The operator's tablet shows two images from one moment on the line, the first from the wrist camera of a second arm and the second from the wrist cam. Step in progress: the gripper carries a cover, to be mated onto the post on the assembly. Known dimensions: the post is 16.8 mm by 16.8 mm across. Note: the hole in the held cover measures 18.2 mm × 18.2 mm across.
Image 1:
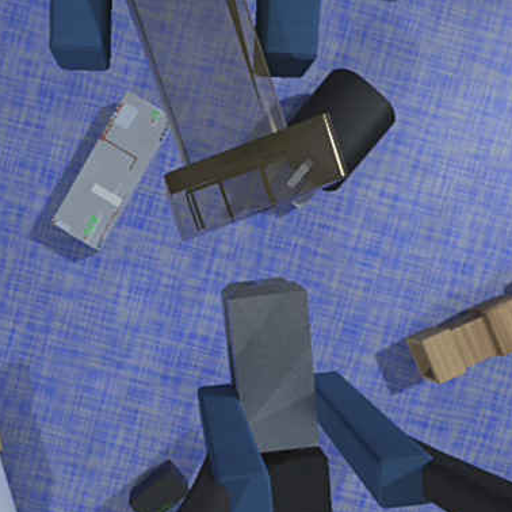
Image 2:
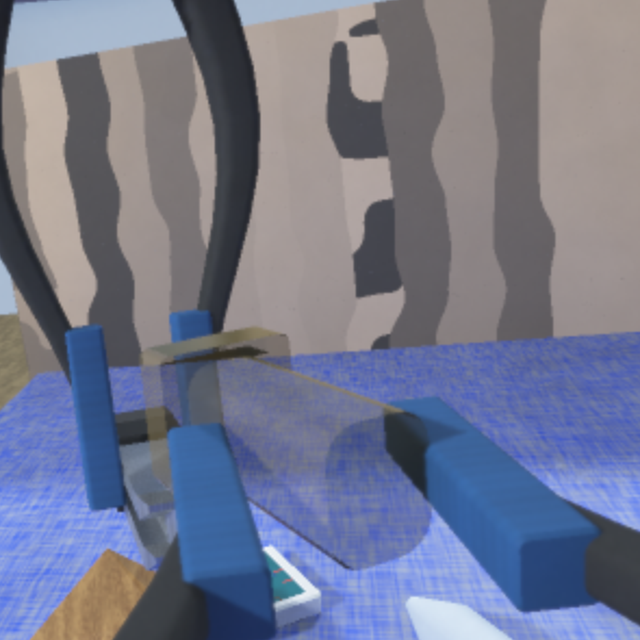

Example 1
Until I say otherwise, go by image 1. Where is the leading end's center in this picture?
(253, 213)
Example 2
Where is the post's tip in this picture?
(259, 282)
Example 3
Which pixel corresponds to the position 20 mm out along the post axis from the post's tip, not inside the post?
(251, 194)
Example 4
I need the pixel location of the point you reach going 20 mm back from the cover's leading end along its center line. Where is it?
(213, 97)
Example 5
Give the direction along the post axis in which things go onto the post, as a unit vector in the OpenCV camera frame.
[0.13, 0.98, 0.15]
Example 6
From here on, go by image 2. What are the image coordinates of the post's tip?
(182, 530)
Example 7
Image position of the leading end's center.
(208, 402)
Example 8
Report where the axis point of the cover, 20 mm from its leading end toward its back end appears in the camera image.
(264, 431)
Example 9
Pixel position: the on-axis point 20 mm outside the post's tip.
(205, 572)
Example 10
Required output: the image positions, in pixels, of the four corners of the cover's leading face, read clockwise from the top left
(137, 349), (261, 324), (272, 450), (153, 482)
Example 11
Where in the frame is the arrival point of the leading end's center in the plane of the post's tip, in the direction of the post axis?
(190, 385)
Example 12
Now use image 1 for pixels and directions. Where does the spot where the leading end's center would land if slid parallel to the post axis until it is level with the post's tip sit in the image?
(261, 302)
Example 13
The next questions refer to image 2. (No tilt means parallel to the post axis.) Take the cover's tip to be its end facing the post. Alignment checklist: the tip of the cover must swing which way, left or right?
right
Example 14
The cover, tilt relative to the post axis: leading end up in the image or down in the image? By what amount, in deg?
Up, 1 degree
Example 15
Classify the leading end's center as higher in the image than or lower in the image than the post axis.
Higher
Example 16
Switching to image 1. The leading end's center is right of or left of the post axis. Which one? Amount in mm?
Right, 0.1 mm
